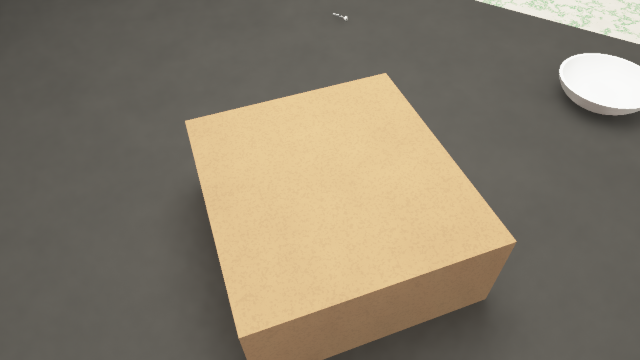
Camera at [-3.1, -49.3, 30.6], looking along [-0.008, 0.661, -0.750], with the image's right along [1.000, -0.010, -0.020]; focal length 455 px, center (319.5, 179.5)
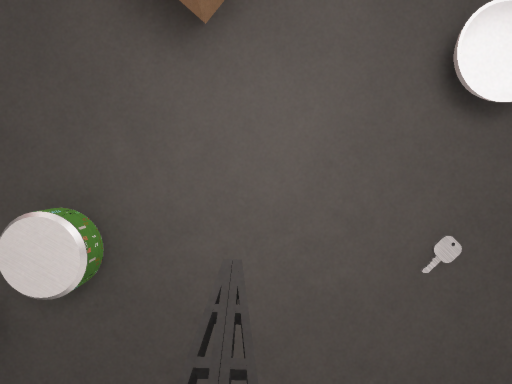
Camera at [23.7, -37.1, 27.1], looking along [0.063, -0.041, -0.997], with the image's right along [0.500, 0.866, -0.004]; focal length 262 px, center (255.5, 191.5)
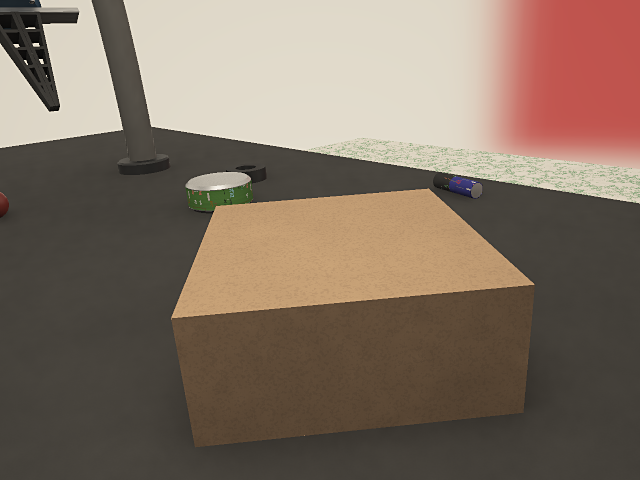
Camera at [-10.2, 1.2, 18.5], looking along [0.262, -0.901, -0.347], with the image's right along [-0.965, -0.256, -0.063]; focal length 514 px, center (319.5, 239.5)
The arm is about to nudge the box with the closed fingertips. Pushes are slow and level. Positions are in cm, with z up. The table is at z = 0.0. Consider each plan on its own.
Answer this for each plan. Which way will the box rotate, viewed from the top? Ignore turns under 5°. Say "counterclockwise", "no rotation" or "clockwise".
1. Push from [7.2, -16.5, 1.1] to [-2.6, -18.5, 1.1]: counterclockwise
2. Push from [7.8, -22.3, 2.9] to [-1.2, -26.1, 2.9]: counterclockwise
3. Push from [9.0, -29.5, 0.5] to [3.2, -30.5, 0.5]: clockwise
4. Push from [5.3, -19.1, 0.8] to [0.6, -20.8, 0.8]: counterclockwise
